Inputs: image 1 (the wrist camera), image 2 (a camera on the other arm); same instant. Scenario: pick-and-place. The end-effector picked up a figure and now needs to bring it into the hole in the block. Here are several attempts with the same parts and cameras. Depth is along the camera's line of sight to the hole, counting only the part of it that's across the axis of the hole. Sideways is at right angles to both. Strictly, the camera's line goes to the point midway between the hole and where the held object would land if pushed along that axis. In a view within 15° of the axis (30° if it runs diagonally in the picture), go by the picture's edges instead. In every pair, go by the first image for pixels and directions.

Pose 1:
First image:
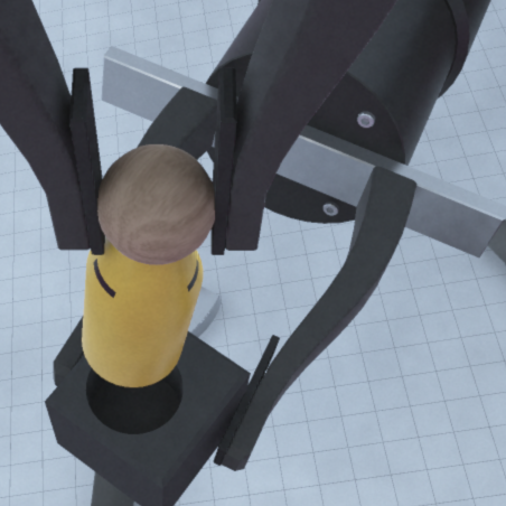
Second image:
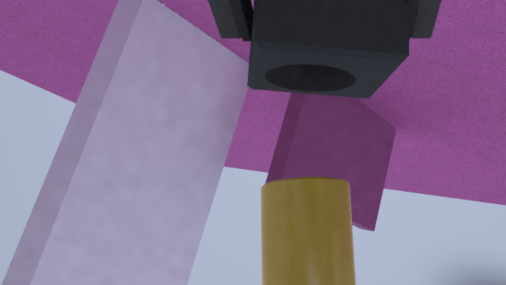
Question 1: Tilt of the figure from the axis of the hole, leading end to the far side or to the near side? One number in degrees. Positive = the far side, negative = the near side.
0
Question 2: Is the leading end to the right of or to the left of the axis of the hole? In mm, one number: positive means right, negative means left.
0.0
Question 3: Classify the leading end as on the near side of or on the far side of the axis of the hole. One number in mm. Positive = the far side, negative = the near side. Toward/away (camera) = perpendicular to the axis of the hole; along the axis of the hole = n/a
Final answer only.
0.2

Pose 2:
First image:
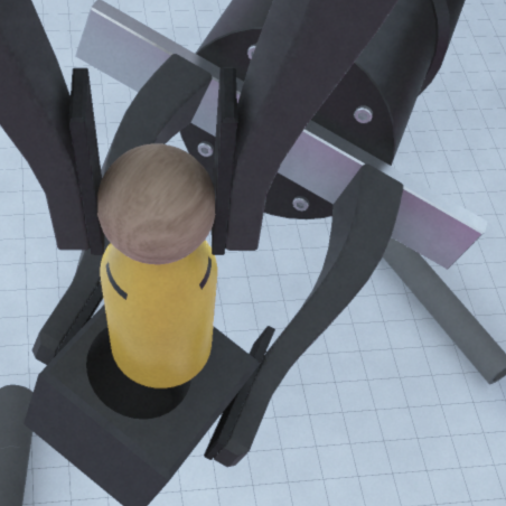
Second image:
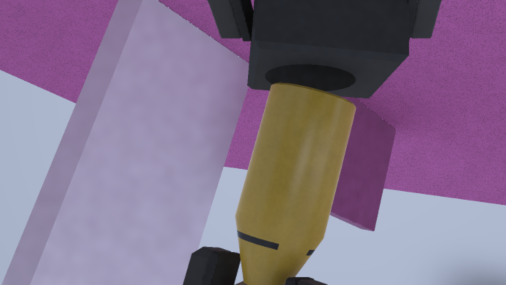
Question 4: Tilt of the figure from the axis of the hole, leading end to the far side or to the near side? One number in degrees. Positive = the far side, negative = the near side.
6
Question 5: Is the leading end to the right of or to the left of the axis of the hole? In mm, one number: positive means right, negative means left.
1.3
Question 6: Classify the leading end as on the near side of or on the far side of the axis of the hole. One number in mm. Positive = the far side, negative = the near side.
4.9

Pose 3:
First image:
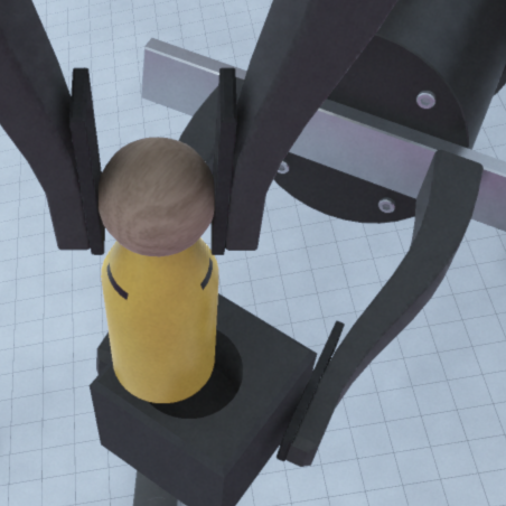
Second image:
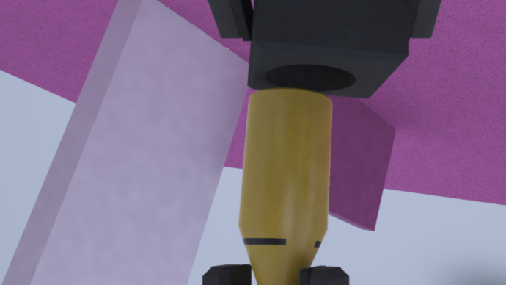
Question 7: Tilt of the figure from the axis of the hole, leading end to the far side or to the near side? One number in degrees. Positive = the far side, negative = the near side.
-1
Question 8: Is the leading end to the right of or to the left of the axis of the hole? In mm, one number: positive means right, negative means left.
-5.2
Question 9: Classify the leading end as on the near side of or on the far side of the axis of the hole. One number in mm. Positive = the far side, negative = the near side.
0.1

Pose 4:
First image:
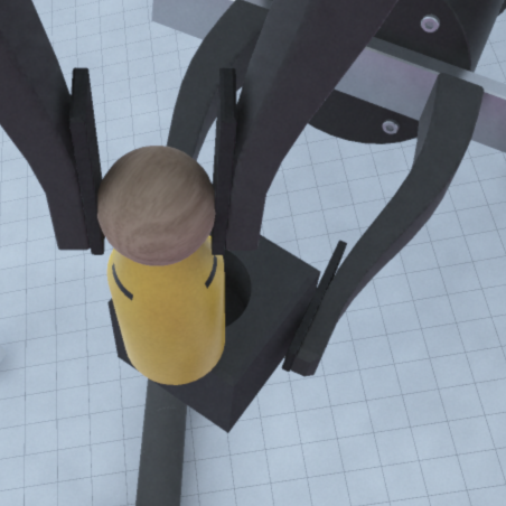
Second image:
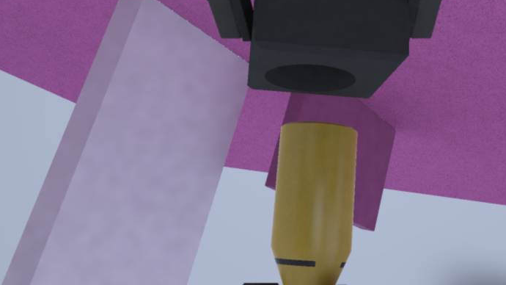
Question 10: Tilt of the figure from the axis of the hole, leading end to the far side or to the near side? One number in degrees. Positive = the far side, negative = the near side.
1
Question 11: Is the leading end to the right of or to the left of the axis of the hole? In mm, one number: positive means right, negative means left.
-5.6
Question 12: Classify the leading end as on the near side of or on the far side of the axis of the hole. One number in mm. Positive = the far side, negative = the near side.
-16.3

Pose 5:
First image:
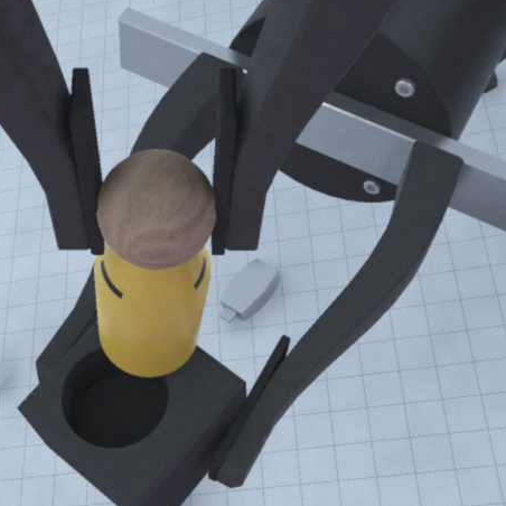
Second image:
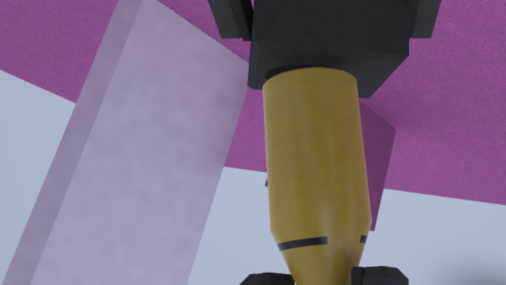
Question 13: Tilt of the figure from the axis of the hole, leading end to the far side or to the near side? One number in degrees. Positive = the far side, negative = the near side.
4
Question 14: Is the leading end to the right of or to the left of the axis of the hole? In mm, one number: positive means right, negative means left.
11.1
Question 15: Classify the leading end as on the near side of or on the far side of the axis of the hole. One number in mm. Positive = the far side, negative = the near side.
8.9
